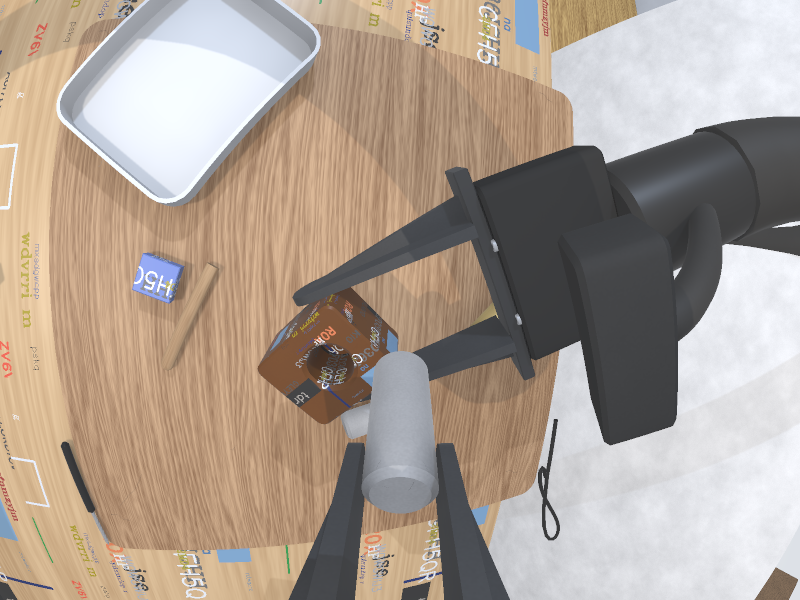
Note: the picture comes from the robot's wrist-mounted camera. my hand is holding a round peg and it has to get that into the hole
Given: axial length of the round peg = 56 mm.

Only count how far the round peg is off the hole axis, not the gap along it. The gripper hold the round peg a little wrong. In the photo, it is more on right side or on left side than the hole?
Right side

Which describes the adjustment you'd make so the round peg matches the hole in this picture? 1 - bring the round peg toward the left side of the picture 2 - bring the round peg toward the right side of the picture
1

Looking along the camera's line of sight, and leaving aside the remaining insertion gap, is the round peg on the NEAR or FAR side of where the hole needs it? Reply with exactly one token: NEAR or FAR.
NEAR

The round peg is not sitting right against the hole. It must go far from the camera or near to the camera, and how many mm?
Far from the camera, by 11 mm.
